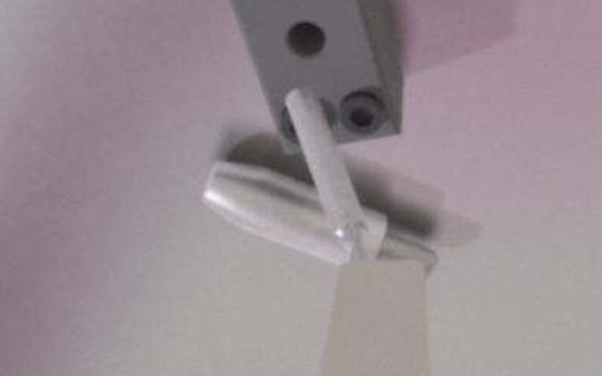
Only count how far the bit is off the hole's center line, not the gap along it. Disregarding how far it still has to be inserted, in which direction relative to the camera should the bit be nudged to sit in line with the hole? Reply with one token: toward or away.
toward

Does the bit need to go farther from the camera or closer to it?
Closer to the camera, by 2.5 mm.

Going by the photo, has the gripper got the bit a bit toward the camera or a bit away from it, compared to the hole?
A bit away from the camera, 2.5 mm.

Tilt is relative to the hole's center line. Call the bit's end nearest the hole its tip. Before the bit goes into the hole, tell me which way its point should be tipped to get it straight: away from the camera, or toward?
Away

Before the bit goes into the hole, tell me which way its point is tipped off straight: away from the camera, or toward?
Toward

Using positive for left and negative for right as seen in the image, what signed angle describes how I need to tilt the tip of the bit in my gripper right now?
-22°
